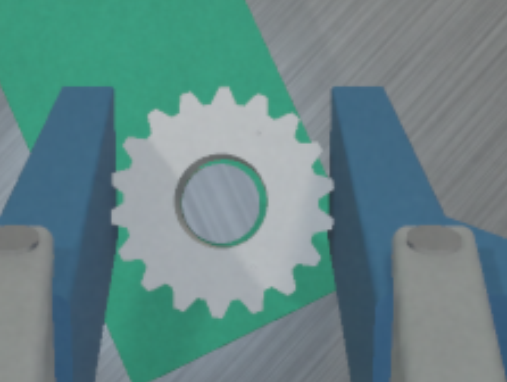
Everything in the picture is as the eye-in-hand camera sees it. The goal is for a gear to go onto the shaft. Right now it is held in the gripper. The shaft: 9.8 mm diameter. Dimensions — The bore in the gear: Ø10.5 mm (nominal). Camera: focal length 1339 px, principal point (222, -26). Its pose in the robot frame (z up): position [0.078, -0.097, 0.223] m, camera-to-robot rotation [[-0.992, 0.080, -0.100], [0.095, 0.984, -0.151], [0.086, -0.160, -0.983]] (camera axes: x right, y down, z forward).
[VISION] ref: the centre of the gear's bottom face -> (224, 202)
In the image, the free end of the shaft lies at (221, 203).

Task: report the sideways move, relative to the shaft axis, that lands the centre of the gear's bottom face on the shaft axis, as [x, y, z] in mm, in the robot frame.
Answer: [-0.1, 0.1, 0.0]
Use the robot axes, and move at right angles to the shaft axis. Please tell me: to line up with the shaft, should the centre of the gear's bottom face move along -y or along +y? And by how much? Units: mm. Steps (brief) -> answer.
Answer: Move right ≈ 0.1 mm, along [-1.00, 0.09, 0.00]
Move toward the bottom of the picture ≈ 0.1 mm, along [0.09, 1.00, 0.00]
y: 0.1 × 0.09 + 0.1 × 1.0 = 0.1 mm
Answer: 0.1 mm +y
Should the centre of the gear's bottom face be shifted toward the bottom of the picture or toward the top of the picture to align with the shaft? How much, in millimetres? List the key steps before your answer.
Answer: Leading end at (224, 202), shaft at (221, 203)
Gap along the axis ≈ 5.5 mm
Pushed straight on, it lands at (220, 202)
Its miss has a component of 0.8 px toward the top of the picture
Scale that way ≈ 8.11 px/mm
Offset = 0.8 / 8.11 = 0.1 mm
Answer: 0.1 mm down
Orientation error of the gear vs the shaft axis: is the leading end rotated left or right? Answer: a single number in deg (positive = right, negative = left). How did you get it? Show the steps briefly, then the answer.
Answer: Leading end at (224, 202)
10 mm back along its center line: (221, 201)
If it were straight, that would be at (231, 203)
The difference has a component of 9.8 px left
At about 8.75 px/mm, that's 9.8 / 8.75 = 1.1 mm
Its rear end leans asin(1.1 / 10) = 6° that way, so its leading end points right
Answer: 6
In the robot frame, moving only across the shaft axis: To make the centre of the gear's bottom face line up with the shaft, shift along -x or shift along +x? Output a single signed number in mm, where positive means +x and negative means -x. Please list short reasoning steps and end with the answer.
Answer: Move right ≈ 0.1 mm, along [-1.00, 0.09, 0.00]
Move toward the bottom of the picture ≈ 0.1 mm, along [0.09, 1.00, 0.00]
x: 0.1 × -1.0 + 0.1 × 0.09 = -0.1 mm
Answer: -0.1
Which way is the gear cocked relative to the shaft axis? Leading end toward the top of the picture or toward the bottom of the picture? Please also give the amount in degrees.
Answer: 1° down
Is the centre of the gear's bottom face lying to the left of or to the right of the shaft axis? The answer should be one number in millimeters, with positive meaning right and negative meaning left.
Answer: -0.1
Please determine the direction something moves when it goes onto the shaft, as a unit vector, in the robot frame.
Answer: [0.00, 0.00, -1.00]
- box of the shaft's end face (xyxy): [182, 164, 259, 243]
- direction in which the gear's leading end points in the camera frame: [0.03, 0.18, 0.98]
